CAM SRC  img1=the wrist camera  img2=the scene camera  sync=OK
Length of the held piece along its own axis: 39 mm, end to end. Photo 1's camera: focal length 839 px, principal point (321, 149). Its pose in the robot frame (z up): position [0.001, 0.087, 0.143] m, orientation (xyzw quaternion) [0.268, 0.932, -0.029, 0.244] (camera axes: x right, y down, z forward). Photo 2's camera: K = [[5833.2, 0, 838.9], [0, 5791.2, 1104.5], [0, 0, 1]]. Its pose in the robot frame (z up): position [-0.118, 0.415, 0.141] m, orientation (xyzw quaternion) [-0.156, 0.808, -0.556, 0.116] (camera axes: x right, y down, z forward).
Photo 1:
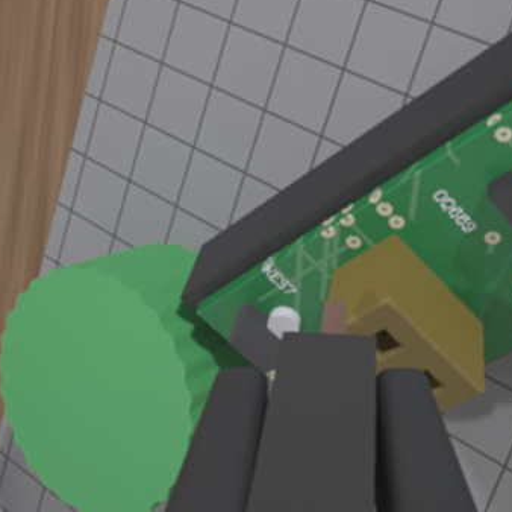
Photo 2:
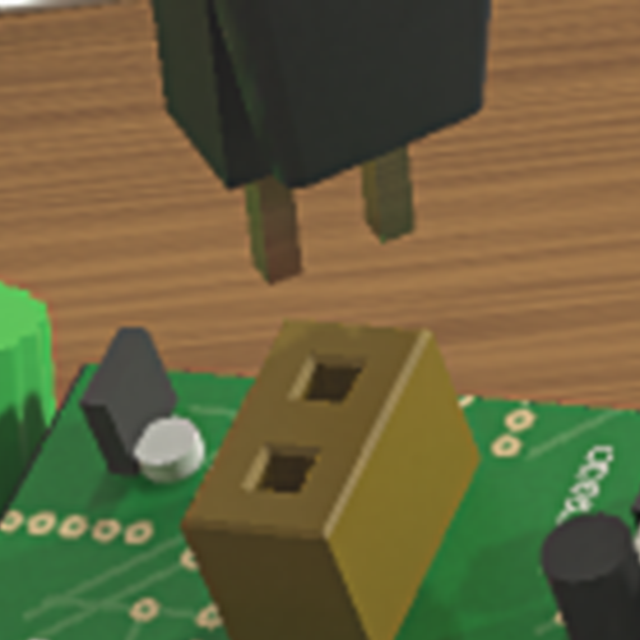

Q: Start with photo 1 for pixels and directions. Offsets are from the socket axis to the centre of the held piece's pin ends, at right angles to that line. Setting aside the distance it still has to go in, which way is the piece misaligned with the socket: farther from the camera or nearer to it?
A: Nearer
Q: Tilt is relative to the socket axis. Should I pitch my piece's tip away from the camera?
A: No.
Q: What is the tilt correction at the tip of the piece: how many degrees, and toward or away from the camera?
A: 12° toward the camera
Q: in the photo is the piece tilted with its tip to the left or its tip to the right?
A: left
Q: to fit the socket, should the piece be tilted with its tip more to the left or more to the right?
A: right
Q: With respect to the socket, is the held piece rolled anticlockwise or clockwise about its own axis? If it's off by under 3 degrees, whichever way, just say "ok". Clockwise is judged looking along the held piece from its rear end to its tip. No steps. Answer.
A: clockwise
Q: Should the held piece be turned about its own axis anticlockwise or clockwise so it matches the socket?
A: anticlockwise
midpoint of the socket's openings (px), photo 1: (403, 365)
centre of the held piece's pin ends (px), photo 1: (334, 341)
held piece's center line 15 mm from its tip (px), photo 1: (326, 429)
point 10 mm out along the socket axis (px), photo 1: (398, 432)
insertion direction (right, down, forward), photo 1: [0.14, -0.52, 0.84]
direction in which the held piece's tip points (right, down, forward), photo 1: [0.07, -0.35, 0.93]
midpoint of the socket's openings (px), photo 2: (304, 423)
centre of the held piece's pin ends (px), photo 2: (334, 248)
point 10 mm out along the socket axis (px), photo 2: (258, 310)
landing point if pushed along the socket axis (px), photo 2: (355, 301)
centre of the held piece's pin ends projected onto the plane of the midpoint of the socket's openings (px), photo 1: (339, 312)
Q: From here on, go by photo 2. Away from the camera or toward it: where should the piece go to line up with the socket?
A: Toward it
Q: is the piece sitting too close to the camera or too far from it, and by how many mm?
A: too far from the camera, 9.2 mm
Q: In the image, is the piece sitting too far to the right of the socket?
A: Yes
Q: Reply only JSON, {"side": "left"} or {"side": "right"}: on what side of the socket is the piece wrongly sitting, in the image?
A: {"side": "right"}
